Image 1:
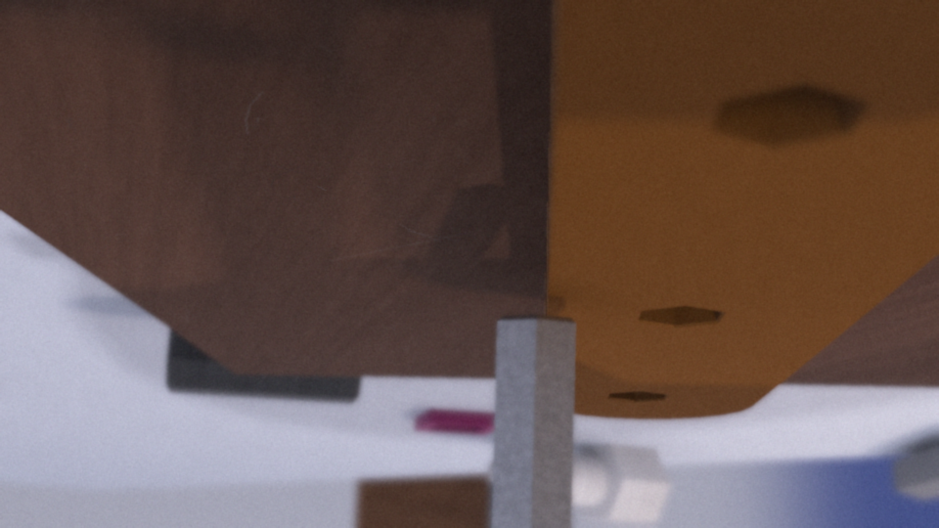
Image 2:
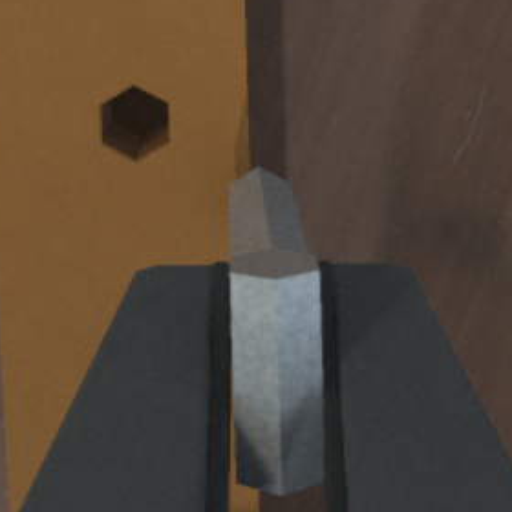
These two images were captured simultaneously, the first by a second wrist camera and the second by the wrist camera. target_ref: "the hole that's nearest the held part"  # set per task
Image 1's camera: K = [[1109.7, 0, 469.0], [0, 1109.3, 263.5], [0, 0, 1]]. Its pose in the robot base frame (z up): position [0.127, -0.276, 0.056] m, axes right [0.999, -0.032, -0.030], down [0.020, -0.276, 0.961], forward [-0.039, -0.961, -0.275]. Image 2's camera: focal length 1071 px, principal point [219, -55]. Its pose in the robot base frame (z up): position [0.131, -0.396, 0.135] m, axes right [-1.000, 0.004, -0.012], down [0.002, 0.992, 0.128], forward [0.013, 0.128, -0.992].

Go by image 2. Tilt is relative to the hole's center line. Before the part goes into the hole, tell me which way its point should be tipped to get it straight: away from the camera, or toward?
Toward
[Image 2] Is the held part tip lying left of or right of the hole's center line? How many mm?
right, 13 mm
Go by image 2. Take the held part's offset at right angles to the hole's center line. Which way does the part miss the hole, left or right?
right
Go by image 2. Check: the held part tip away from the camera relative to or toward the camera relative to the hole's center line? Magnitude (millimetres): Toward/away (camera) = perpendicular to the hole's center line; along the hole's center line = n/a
away, 6 mm
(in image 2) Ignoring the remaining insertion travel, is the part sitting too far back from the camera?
Yes.
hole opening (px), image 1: [679, 317]
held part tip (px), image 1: [536, 318]
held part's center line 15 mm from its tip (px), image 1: [531, 519]
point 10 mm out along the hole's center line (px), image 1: [682, 438]
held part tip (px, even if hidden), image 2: [259, 200]
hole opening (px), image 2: [135, 123]
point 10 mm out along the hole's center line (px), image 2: [125, 157]
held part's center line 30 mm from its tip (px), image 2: [274, 312]
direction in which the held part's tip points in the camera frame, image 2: [0.00, -0.01, 1.00]
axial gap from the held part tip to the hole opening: 2 mm
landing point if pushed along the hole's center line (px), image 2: [259, 193]
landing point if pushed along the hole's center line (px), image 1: [537, 293]
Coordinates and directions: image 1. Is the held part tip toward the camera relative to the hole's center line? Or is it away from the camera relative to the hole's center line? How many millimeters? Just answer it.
toward, 8 mm
